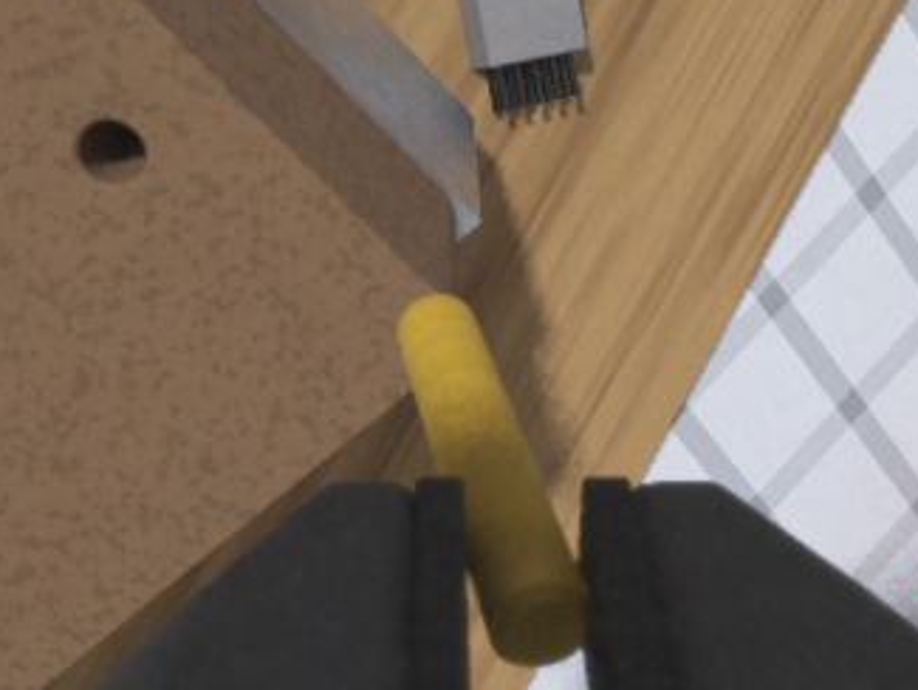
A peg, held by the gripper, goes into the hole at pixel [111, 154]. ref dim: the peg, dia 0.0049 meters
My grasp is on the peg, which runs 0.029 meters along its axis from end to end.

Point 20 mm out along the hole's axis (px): [55, 261]
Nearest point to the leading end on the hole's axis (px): [10, 345]
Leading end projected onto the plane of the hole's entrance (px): [435, 139]
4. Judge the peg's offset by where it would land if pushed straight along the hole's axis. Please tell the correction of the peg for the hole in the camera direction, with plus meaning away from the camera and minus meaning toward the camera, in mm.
+9.1 mm
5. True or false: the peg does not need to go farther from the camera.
False
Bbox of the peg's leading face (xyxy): [406, 299, 464, 351]
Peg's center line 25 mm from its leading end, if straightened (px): [435, 578]
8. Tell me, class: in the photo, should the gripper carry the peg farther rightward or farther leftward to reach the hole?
It should carry it farther leftward.
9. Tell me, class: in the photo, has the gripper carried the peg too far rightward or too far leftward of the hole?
It has carried it too far rightward.
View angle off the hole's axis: 24.2°
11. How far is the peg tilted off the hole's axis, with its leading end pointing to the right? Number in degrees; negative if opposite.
-9.1
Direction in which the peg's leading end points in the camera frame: [-0.17, -0.52, 0.84]
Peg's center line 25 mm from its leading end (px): [524, 575]
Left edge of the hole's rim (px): [77, 145]
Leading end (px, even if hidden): [435, 325]
